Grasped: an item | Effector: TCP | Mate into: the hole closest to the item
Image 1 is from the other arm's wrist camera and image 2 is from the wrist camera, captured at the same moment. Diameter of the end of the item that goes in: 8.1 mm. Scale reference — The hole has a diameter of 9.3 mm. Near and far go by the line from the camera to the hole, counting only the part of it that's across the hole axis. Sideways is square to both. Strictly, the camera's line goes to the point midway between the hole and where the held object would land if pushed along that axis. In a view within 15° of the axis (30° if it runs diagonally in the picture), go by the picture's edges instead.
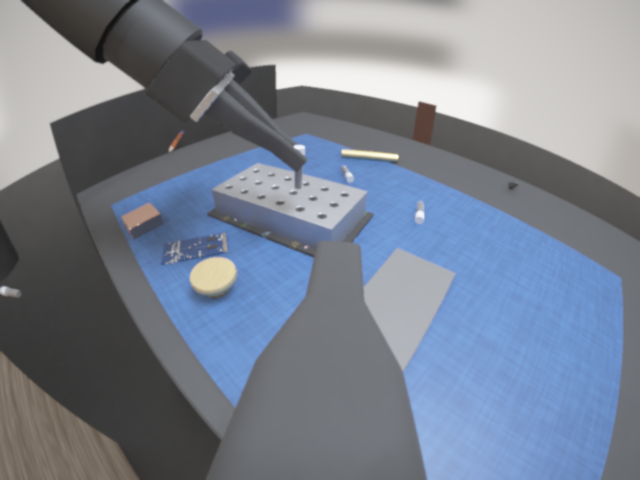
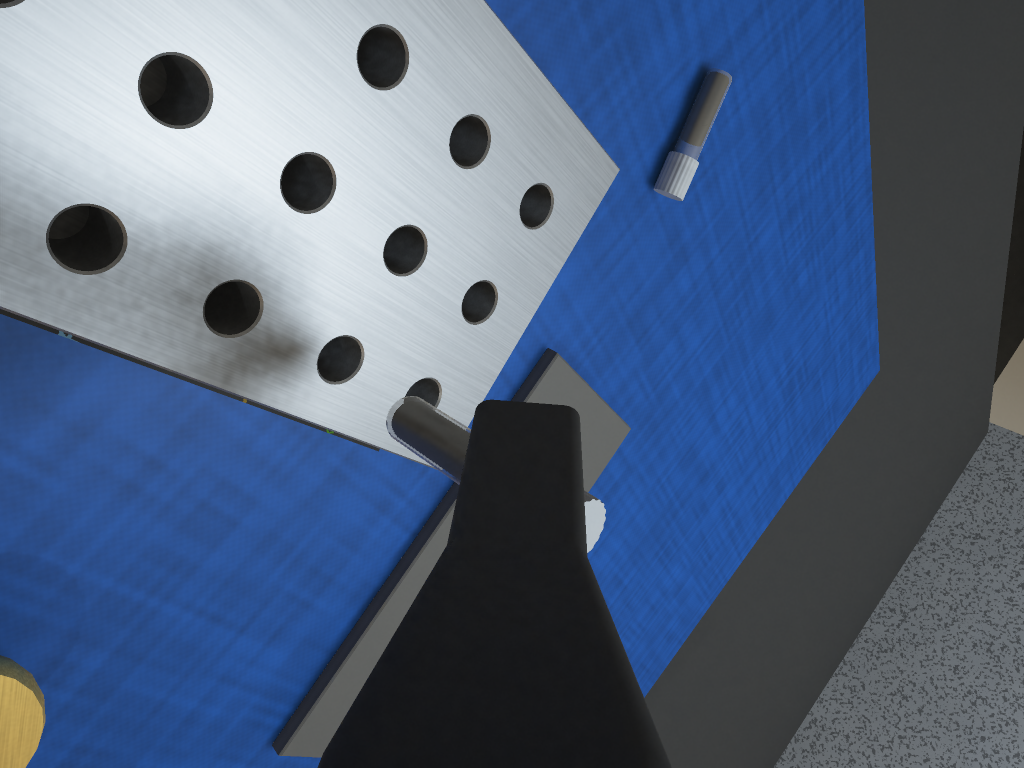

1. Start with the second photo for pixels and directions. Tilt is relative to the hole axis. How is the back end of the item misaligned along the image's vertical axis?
Tilted up
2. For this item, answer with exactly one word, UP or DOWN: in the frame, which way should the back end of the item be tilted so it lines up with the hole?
DOWN
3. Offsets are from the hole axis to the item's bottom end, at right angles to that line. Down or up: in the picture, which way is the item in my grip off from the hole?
down
